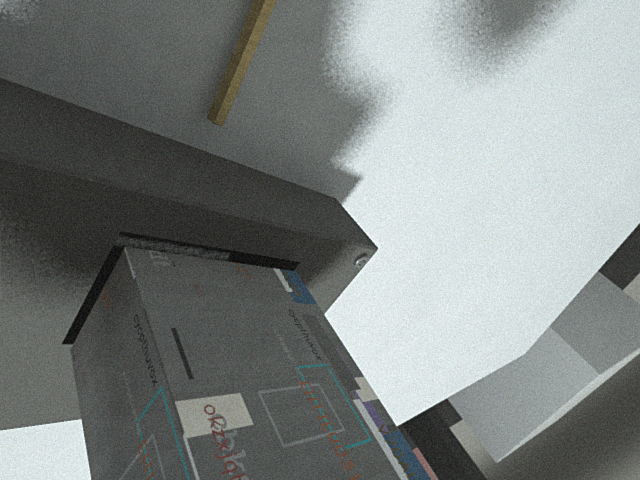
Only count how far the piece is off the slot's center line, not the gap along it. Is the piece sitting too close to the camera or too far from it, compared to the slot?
Too far
